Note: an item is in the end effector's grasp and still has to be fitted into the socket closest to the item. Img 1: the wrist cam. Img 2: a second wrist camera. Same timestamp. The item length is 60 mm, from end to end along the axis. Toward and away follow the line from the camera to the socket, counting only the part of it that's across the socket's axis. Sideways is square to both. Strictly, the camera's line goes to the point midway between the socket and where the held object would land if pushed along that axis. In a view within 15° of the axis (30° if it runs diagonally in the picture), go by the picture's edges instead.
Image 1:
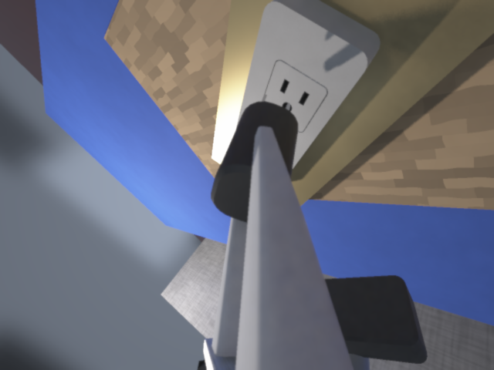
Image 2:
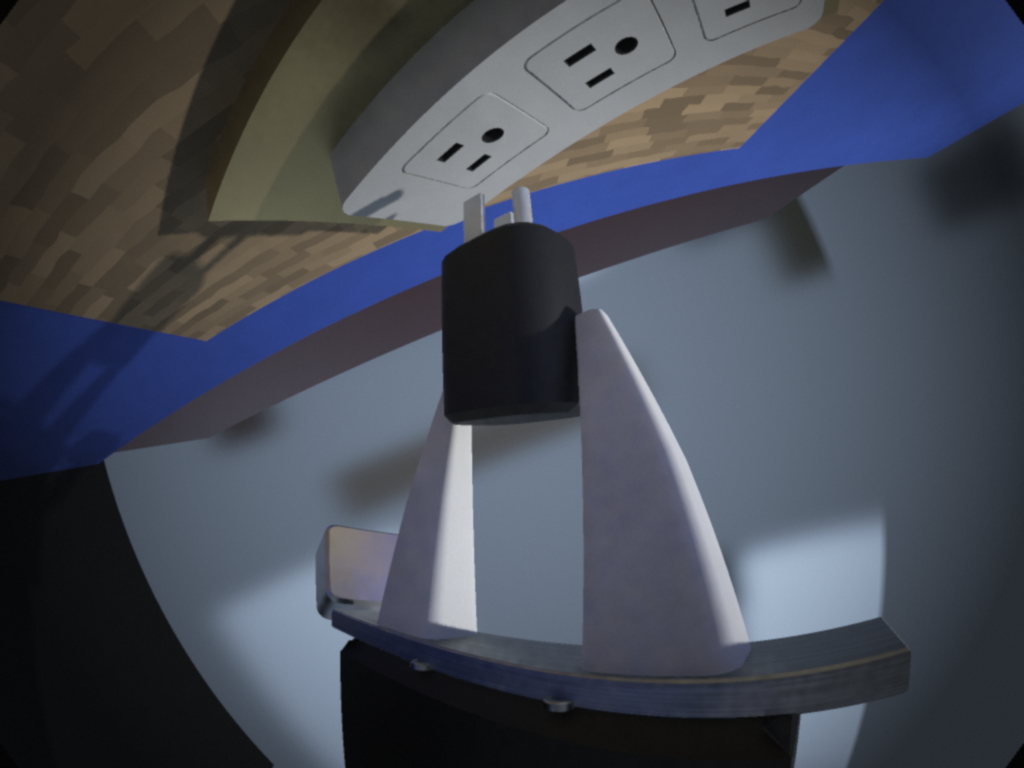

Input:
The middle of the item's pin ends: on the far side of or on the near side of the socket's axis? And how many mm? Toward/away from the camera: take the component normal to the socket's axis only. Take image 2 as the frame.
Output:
Far side, 3 mm

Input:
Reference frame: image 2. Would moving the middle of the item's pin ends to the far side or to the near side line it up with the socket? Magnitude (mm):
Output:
Near side, 3 mm

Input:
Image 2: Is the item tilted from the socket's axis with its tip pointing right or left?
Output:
Right

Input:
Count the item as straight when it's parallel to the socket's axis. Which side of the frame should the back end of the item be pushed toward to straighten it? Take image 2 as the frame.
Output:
Right

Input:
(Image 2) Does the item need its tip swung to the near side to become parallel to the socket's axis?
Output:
Yes

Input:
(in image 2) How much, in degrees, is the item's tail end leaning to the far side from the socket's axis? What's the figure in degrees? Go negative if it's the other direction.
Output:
-12
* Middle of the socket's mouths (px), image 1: (290, 99)
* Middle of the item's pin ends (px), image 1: (271, 112)
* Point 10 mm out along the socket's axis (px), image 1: (282, 109)
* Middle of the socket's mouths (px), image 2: (477, 147)
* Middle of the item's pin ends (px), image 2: (503, 199)
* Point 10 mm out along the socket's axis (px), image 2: (489, 173)
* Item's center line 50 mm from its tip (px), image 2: (514, 378)
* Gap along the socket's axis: 18 mm
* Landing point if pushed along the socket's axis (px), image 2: (481, 152)
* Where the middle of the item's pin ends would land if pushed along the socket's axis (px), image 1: (287, 95)

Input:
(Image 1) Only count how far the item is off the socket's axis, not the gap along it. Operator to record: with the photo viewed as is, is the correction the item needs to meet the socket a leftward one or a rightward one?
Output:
Rightward

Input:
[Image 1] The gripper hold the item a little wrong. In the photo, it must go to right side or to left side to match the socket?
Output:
Right side
